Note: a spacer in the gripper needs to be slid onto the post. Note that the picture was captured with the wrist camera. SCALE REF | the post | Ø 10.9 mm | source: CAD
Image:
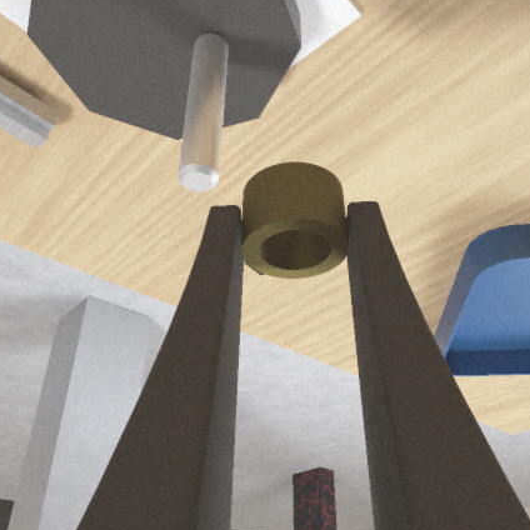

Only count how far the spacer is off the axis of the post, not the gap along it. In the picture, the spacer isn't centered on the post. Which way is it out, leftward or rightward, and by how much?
Rightward, 23.7 mm
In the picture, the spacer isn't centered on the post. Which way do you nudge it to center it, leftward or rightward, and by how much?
Leftward, 23.7 mm
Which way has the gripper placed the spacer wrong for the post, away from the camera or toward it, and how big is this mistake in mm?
Toward the camera, 13.4 mm.
